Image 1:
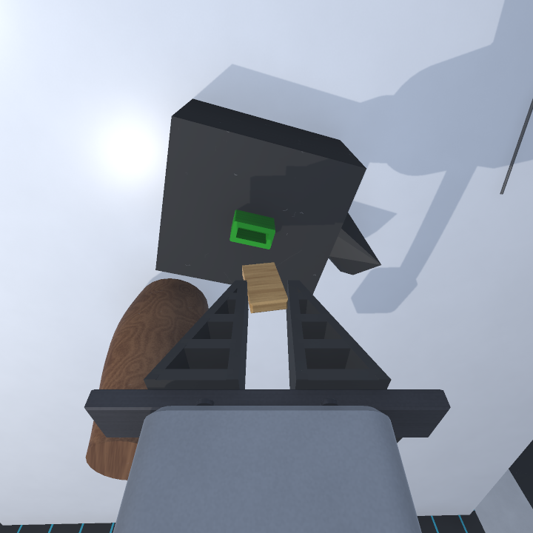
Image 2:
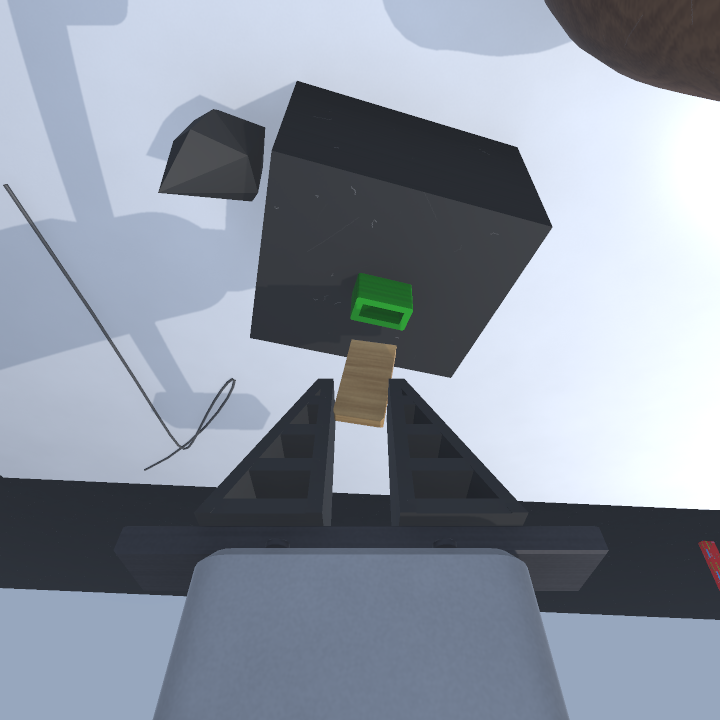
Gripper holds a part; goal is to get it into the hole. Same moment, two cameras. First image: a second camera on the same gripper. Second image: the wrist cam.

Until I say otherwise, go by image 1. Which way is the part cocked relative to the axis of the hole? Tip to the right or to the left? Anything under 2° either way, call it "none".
left
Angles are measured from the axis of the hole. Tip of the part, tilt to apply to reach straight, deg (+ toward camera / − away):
2°
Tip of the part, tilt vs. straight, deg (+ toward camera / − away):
-2°
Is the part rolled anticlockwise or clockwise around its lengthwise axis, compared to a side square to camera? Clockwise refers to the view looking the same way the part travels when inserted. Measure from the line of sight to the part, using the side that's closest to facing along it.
clockwise
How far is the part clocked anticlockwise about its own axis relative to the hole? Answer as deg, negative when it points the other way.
15
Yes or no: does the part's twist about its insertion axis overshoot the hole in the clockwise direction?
No
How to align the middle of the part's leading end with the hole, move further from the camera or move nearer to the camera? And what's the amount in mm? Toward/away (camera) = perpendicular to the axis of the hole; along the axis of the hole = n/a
nearer, 6 mm
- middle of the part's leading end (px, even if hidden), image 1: (258, 267)
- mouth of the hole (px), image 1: (252, 235)
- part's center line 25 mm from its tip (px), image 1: (267, 299)
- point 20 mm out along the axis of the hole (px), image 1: (252, 256)
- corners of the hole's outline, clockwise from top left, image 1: (238, 226), (269, 233), (266, 244), (235, 237)
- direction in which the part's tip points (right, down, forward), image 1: [-0.18, -0.51, 0.84]
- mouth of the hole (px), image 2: (381, 314)
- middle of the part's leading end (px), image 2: (374, 345)
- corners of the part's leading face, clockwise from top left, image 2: (354, 339), (394, 344), (393, 351), (354, 346)
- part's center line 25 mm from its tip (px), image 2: (360, 407)
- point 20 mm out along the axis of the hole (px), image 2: (381, 354)
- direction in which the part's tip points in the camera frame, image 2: [0.18, -0.76, 0.63]
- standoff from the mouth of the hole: 21 mm
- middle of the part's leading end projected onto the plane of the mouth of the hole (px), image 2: (374, 303)
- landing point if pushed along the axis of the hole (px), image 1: (257, 245)
